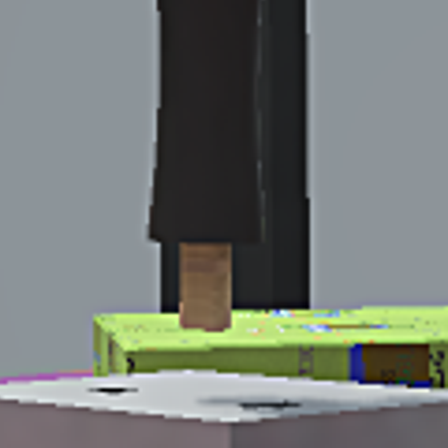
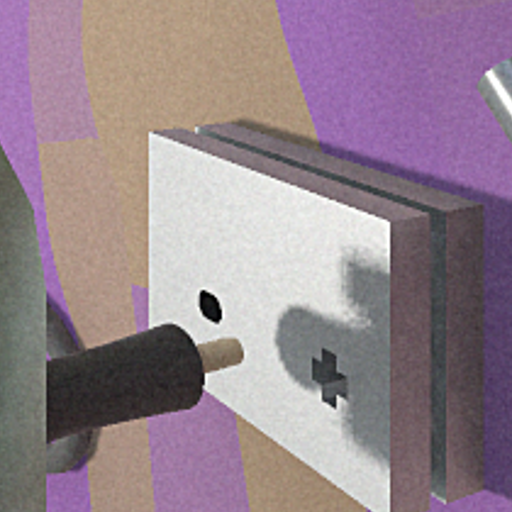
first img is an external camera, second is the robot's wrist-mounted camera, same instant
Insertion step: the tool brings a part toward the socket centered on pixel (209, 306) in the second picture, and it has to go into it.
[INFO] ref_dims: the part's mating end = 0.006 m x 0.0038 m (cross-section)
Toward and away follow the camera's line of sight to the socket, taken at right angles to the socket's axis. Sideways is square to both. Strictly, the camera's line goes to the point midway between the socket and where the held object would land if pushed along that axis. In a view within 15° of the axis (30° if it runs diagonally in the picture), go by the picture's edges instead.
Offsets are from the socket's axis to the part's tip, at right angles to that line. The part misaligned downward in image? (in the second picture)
Yes
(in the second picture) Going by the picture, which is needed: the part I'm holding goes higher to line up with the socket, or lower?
higher
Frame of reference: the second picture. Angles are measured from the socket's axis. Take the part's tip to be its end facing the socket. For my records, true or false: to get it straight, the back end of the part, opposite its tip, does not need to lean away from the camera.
False
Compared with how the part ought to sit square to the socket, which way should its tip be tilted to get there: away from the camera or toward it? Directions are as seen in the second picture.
Toward it
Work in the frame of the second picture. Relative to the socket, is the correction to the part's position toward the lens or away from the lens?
Away from the lens
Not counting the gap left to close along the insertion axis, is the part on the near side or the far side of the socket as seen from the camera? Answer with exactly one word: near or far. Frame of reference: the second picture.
near
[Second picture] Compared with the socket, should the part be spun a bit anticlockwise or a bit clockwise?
clockwise
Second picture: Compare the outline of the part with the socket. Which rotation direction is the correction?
Clockwise
